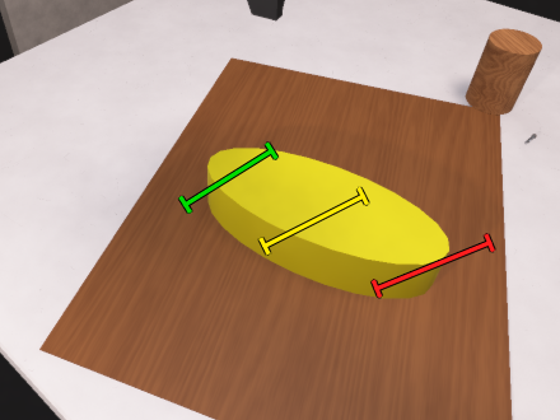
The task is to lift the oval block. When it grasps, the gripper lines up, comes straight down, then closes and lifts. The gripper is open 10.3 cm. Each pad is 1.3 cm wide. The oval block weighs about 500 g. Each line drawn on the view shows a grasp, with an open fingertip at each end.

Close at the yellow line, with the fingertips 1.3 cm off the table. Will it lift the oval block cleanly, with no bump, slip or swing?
No
